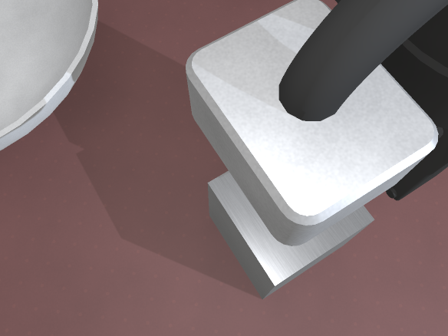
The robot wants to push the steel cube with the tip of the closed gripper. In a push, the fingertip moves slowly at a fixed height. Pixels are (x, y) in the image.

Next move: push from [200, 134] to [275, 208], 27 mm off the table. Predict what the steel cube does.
It slides along with almost no turn.
